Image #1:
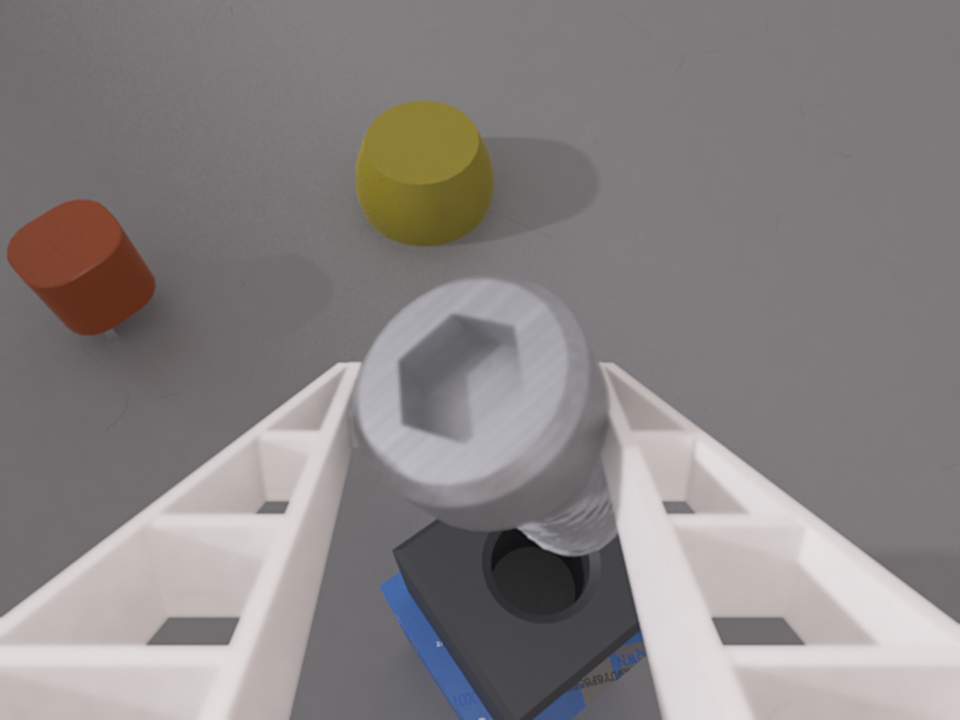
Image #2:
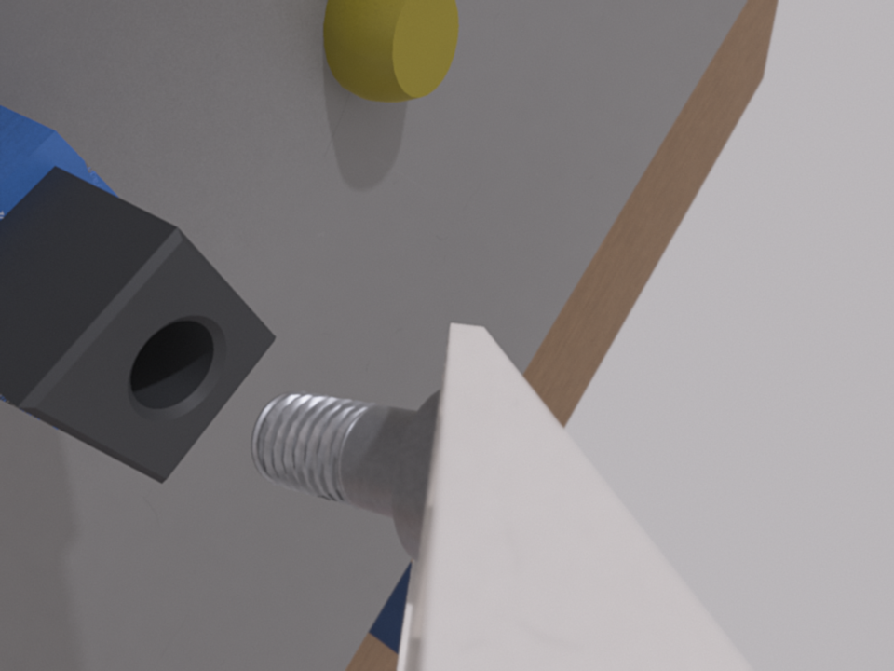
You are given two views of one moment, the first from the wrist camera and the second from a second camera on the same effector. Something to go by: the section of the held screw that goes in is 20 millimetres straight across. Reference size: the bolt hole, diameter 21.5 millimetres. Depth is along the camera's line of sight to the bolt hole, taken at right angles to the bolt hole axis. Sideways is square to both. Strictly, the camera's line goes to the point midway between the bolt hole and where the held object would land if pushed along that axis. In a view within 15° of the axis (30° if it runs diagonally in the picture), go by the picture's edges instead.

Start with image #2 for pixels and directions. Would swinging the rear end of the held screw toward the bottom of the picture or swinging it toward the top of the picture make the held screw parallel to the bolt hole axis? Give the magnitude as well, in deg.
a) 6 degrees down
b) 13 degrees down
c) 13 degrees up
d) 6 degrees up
b
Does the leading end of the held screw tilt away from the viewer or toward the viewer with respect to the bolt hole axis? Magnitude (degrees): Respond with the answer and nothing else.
away, 17 degrees
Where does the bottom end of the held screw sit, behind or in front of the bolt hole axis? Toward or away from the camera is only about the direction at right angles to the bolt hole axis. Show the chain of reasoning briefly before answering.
Image #2: leading end at (287, 437), bolt hole at (180, 369)
Image #1: leading end at (575, 503), bolt hole at (541, 561)
Let g be the gap along the axis, d the offset away from image #2's camera, and s the offset downward in image #2
s ≈ 0.0 mm
In image #2 it looks 25.3 mm out along the axis: 0.74 g + 0.68 d = 25.3
In image #1 it looks 11.7 mm out along the axis: 0.25 g + 0.84 d - 0.48 s = 11.7
Solving: g = 29.4 mm, d = 5.2 mm
Answer: behind
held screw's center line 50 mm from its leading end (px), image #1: (474, 393)
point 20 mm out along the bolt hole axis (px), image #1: (549, 536)
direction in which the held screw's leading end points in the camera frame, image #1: [0.36, 0.44, 0.82]
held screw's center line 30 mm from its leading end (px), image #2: (397, 461)
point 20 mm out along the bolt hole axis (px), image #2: (242, 408)
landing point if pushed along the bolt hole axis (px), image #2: (193, 377)
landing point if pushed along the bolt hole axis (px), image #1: (559, 545)
